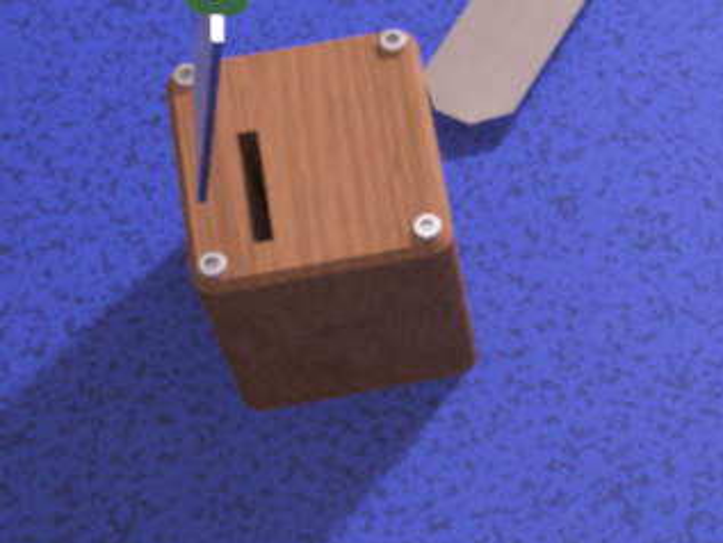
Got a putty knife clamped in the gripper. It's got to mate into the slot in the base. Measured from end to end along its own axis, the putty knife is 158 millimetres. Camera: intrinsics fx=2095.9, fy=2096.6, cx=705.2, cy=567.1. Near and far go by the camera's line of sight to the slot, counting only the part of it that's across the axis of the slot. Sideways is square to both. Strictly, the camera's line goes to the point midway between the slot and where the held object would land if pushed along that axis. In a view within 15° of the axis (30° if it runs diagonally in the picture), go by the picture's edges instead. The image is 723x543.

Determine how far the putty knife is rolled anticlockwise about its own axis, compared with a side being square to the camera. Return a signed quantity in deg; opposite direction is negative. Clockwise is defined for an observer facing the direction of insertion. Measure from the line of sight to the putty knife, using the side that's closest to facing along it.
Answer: 7
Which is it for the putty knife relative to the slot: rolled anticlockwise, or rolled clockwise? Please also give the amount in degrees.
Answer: Clockwise, 5 deg
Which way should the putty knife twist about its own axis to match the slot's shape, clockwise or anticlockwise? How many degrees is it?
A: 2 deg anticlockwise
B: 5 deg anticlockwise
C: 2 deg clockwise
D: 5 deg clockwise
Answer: B
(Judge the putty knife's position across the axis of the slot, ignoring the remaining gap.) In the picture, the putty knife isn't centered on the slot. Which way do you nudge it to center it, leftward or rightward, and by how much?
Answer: Rightward, 9.9 mm
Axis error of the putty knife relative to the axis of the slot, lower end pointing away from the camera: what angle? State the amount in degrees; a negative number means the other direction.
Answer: 12
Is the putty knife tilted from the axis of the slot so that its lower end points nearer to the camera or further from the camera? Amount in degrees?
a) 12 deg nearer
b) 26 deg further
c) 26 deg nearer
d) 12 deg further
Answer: d
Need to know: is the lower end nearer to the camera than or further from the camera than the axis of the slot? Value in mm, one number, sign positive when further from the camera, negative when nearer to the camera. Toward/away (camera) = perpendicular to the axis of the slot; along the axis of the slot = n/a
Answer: -3.5
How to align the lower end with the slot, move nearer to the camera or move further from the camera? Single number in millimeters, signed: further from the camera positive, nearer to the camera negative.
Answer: 3.5
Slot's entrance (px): (254, 186)
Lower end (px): (198, 162)
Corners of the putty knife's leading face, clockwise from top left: (194, 140), (199, 140), (201, 184), (196, 184)
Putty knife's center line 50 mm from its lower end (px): (208, 44)
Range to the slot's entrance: 49.1 cm
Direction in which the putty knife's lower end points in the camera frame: [-0.26, 0.28, 0.92]
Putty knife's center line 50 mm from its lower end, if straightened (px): (141, 13)
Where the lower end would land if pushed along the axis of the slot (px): (216, 211)
